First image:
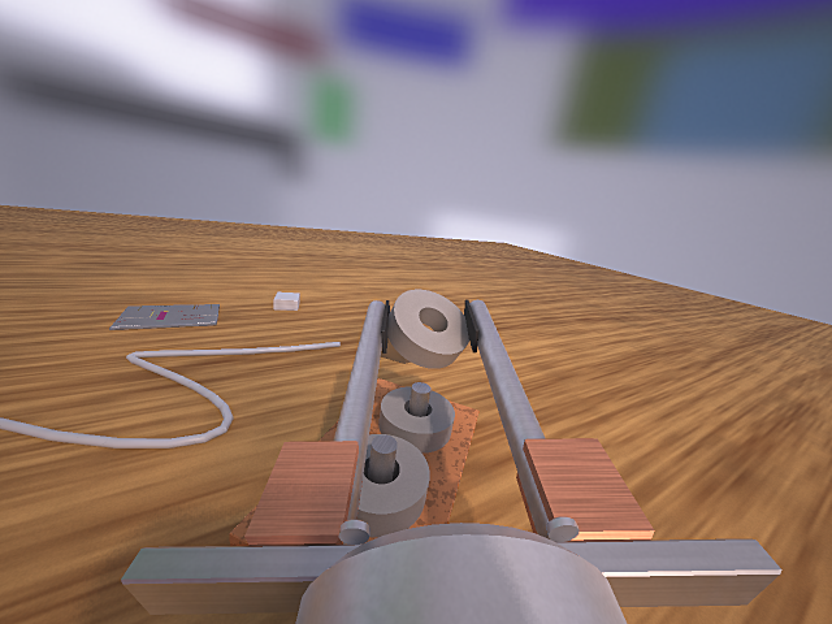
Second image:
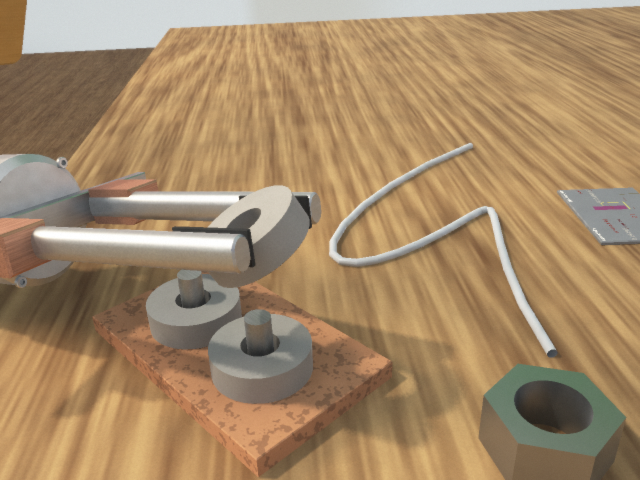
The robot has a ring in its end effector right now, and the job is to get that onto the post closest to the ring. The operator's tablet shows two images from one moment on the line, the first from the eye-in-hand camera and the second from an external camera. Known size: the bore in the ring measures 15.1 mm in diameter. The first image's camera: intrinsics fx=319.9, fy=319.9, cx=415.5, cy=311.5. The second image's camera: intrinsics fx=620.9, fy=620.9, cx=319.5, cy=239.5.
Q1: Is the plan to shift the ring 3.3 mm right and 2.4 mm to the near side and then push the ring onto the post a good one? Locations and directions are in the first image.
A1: No. Tilt the ring's upper end 17° left and 23° to the far side, pivoting on its bottom. Then make that move, and guide it straight on.
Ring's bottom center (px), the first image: [423, 334]
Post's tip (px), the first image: [421, 387]
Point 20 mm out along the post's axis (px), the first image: [427, 353]
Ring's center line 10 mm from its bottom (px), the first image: [431, 322]
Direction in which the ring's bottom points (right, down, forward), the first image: [-0.38, 0.65, 0.65]
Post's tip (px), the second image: [257, 317]
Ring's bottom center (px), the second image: [261, 247]
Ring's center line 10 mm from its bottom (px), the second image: [246, 226]
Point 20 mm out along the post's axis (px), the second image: [252, 271]
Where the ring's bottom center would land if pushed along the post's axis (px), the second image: [267, 314]
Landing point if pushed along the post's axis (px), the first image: [415, 384]

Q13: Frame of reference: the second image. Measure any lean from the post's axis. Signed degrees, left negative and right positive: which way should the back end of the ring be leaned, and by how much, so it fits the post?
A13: +29°

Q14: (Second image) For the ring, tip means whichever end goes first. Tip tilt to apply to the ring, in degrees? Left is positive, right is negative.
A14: +29°
